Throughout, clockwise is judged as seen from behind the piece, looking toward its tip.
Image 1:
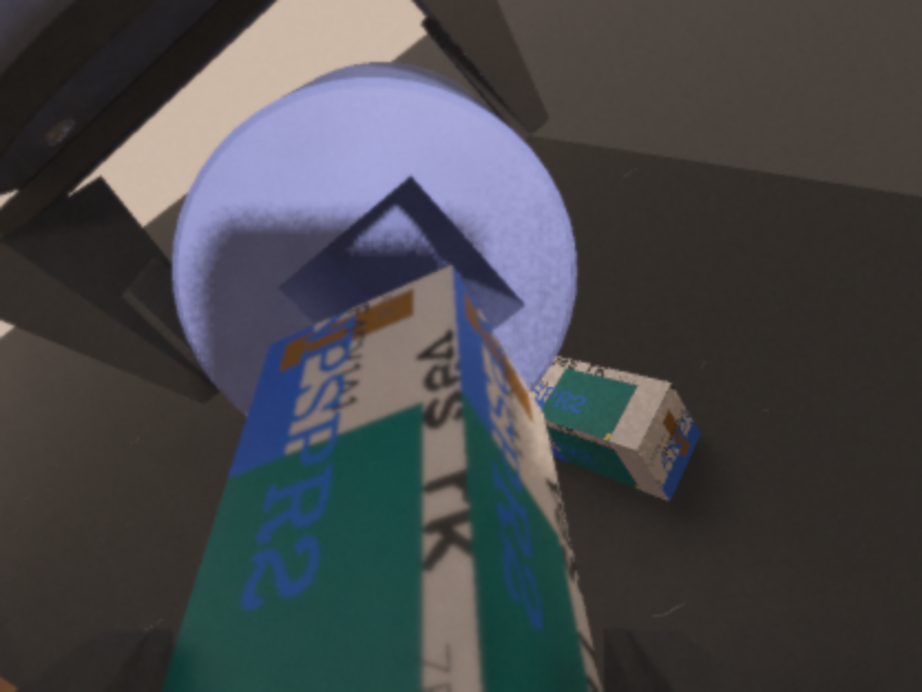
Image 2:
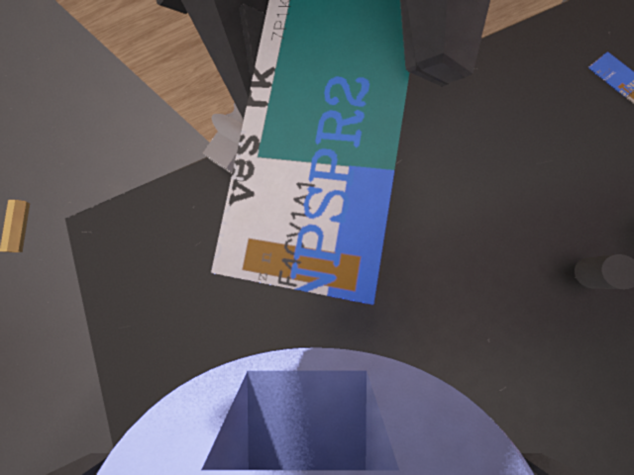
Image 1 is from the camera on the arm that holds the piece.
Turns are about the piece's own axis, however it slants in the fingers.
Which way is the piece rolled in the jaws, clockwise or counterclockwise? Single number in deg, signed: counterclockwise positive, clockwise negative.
29
